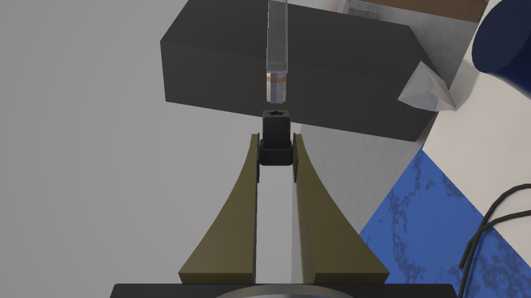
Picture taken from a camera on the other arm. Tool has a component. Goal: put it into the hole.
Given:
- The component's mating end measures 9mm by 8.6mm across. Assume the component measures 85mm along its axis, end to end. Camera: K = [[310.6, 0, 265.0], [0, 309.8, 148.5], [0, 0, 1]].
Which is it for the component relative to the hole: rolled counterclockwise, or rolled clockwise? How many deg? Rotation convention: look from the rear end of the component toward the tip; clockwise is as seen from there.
0 degrees
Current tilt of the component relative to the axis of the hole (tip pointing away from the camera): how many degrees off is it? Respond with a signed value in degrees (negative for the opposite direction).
0
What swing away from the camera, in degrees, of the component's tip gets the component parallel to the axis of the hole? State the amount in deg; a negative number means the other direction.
0
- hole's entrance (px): [276, 113]
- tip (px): [276, 102]
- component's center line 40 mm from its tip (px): [277, 9]
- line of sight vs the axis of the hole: 75 degrees
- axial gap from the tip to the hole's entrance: 5.4 mm
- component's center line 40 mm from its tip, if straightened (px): [277, 9]
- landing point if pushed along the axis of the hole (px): [276, 113]
